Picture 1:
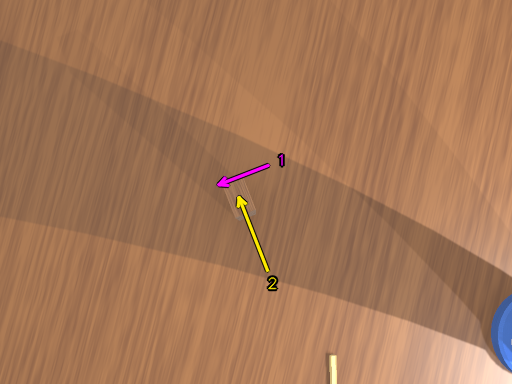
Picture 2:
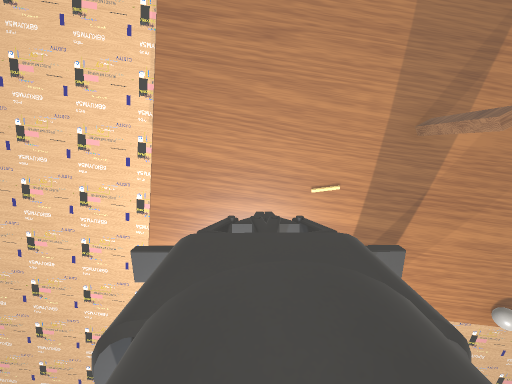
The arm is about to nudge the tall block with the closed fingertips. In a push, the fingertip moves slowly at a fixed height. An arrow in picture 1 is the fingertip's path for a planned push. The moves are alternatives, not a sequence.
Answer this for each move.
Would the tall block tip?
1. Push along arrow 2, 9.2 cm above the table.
Yes.
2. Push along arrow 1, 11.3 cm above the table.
Yes.
